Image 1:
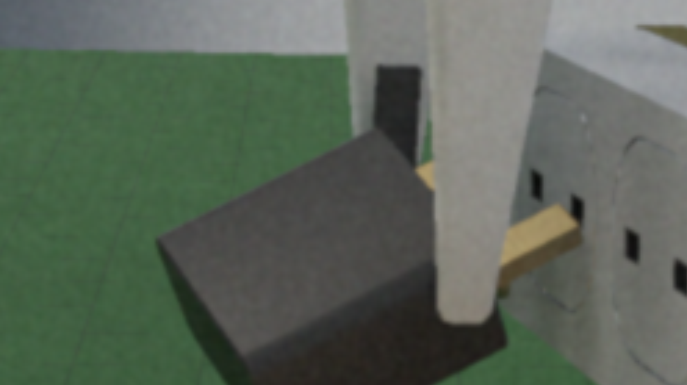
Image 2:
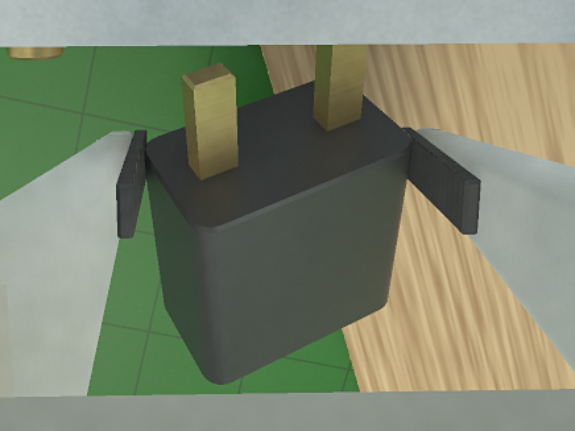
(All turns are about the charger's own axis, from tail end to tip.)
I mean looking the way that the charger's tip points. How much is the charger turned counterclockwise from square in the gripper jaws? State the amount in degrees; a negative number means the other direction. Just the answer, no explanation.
-26
